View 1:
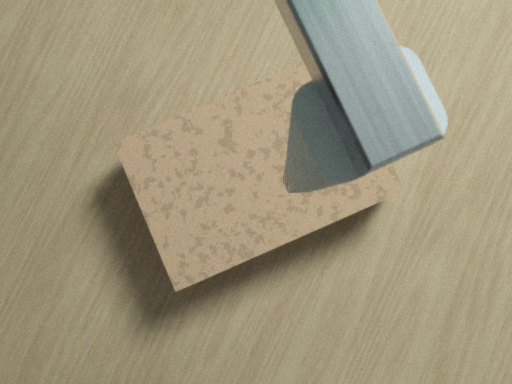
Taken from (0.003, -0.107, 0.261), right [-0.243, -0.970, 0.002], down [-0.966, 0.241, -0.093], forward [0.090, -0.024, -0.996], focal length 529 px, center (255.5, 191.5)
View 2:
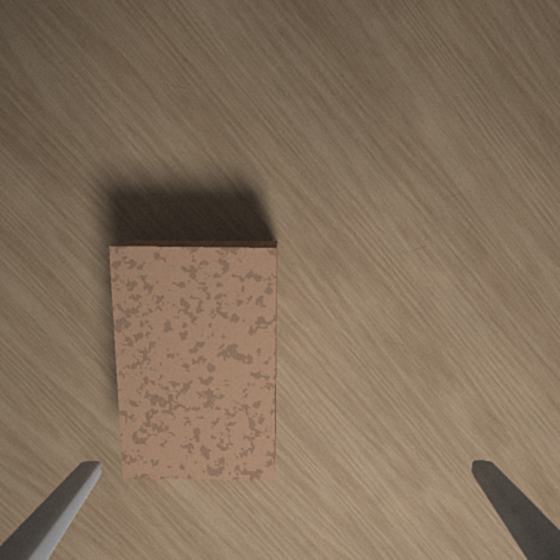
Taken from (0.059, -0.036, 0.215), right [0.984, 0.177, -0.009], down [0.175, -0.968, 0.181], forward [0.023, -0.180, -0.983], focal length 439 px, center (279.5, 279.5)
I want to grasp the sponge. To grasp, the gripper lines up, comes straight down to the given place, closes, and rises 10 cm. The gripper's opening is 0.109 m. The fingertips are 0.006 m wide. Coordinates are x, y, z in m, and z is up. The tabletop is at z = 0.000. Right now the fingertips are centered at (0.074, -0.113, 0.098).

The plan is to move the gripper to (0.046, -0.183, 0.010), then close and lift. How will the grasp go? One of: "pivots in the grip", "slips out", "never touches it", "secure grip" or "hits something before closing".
never touches it
